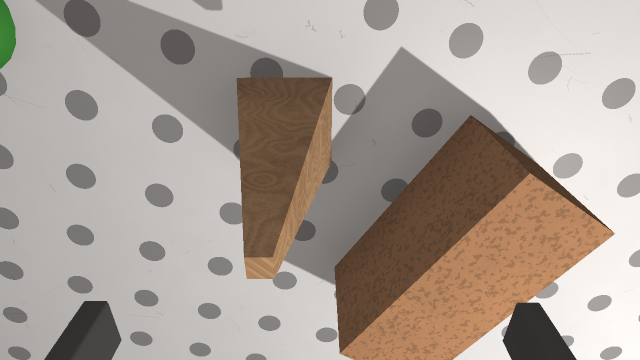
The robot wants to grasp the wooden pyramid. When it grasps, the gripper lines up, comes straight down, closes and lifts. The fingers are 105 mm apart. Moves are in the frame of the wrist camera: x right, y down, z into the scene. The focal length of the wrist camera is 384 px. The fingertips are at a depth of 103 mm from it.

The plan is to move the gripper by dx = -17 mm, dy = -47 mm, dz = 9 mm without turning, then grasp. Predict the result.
The fingers miss it, and close on air.
